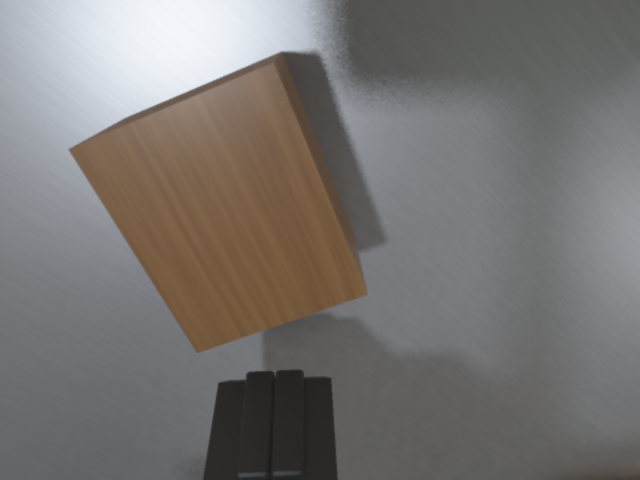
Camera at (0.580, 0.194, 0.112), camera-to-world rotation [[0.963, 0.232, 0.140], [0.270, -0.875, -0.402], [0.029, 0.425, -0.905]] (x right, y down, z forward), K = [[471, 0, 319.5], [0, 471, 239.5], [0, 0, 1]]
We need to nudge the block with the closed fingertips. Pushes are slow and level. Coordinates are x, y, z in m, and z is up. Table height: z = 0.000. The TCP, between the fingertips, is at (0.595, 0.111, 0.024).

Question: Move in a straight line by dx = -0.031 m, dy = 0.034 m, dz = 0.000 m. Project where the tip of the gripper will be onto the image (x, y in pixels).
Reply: (172, 250)

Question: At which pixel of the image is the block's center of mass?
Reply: (239, 201)

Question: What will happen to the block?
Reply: It slides, and turns clockwise by about 35° (seen from above).
